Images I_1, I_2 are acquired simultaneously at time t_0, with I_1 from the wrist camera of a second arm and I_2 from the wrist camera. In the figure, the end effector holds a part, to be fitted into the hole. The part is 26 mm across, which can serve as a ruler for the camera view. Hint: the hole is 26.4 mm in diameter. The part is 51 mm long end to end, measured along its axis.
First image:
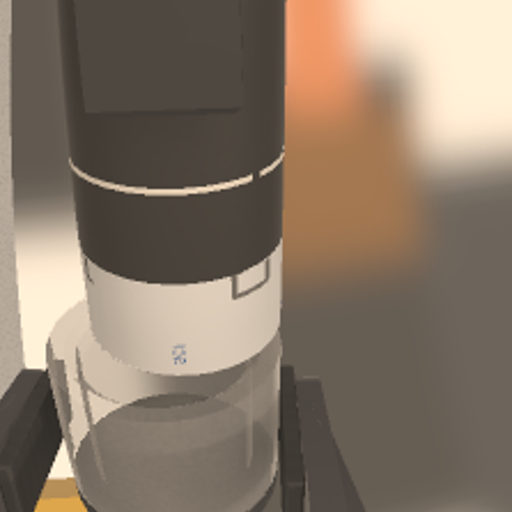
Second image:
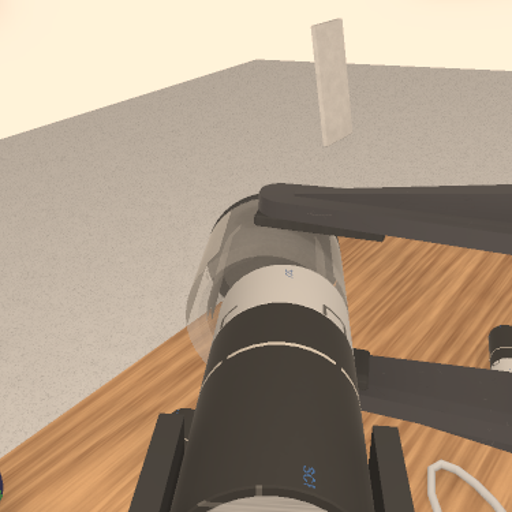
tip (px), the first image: (185, 316)
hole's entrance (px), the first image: (162, 339)
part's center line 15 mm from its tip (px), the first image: (179, 218)
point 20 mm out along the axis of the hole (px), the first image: (152, 219)
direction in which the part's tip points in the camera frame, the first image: [0.00, 0.94, 0.33]
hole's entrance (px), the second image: (267, 319)
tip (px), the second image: (283, 322)
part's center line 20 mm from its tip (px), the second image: (279, 394)
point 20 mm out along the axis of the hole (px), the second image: (260, 384)
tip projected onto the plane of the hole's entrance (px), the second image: (284, 303)
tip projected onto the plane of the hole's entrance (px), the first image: (188, 355)
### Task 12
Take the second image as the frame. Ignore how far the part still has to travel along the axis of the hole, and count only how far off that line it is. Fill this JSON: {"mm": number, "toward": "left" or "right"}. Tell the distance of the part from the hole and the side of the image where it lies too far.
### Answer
{"mm": 4, "toward": "right"}
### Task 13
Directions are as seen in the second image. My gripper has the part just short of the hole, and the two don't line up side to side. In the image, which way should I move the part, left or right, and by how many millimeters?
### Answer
Left, 4 mm
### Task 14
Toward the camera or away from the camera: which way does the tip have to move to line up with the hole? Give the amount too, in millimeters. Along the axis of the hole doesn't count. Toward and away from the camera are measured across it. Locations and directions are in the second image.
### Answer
4 mm away
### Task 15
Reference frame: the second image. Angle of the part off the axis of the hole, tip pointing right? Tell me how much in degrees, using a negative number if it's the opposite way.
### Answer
0
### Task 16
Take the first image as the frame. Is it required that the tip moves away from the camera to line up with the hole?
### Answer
yes
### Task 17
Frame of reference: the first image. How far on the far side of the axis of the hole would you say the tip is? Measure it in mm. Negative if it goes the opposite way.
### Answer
-4
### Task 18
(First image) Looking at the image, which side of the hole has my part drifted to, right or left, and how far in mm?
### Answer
Right, 4 mm
